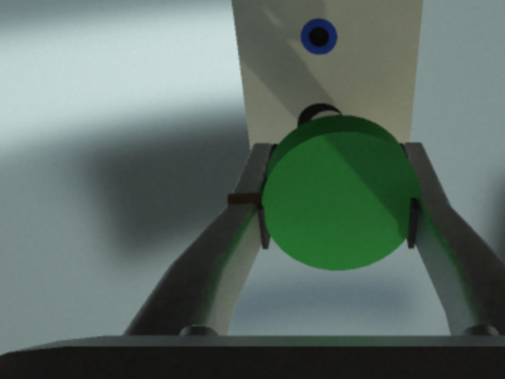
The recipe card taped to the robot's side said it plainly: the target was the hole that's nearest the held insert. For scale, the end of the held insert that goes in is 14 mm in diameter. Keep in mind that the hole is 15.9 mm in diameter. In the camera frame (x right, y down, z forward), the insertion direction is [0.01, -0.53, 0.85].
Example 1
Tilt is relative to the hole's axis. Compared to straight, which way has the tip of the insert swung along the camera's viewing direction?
Away from the camera
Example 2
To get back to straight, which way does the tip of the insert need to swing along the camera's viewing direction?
Toward the camera
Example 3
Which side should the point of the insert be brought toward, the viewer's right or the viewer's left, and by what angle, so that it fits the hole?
The viewer's right, 4°
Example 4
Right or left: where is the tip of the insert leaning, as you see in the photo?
left
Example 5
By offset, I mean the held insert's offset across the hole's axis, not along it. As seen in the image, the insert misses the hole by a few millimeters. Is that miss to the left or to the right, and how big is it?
To the right, 2 mm
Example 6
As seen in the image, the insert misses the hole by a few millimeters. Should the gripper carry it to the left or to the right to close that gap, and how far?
To the left, 2 mm
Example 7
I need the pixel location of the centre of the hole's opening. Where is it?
[321, 125]
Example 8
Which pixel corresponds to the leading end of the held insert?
[328, 130]
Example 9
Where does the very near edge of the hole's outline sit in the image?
[322, 103]
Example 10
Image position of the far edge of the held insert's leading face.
[327, 148]
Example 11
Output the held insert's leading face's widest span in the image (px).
40 px
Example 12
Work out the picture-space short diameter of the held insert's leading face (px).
37 px
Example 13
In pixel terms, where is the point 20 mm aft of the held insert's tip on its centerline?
[332, 155]
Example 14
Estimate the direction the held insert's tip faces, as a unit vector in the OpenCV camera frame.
[-0.07, -0.42, 0.91]
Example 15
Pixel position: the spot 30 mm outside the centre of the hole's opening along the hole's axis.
[318, 174]
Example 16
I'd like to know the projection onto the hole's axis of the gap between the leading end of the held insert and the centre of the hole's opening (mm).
4 mm
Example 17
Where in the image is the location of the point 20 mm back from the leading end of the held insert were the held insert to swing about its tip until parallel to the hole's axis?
[327, 162]
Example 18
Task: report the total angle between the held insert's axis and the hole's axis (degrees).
9°
